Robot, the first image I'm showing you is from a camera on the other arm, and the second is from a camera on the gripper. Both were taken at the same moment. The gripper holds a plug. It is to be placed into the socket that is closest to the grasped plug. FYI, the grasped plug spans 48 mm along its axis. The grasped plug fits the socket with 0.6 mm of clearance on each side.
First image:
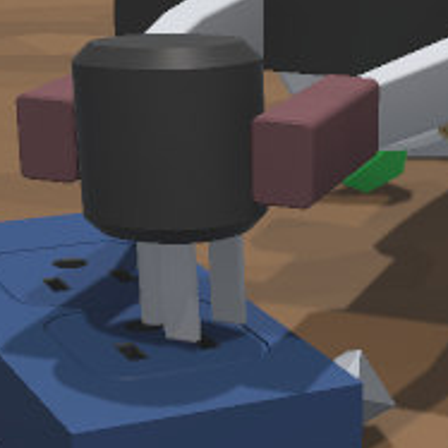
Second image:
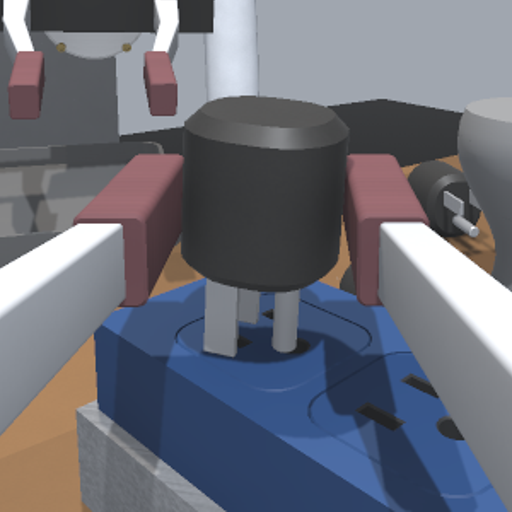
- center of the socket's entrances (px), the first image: [155, 336]
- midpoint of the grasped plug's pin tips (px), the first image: [182, 327]
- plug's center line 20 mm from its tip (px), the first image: [176, 211]
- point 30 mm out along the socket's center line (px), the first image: [150, 162]
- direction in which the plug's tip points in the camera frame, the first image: [0.01, 0.94, 0.33]
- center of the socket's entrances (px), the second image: [273, 335]
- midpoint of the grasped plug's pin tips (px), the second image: [256, 341]
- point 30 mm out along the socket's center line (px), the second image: [272, 195]
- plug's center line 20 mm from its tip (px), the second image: [261, 249]
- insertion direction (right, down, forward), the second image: [0.00, 0.99, 0.17]
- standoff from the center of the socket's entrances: 0.8 mm
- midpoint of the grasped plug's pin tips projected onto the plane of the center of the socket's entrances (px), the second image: [256, 345]
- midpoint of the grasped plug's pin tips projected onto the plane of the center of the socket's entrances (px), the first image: [182, 331]

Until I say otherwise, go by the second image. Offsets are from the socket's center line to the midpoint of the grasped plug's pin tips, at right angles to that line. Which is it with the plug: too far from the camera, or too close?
Too close to the camera, 3.6 mm.

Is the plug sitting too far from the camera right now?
No

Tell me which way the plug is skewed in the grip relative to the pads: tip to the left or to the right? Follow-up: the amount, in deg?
4° left

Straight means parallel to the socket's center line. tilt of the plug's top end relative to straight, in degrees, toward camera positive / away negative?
+4°

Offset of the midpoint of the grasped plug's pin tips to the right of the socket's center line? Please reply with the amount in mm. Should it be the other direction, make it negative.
-3.5

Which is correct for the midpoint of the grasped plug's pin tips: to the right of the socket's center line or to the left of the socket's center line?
left

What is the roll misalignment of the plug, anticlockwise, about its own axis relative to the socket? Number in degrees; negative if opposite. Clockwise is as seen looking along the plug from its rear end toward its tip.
+29

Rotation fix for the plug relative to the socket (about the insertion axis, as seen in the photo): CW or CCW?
CW

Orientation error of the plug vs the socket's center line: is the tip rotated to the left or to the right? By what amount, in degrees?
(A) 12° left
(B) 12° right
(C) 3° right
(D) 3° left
D

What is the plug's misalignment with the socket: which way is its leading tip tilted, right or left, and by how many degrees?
Left, 3 degrees
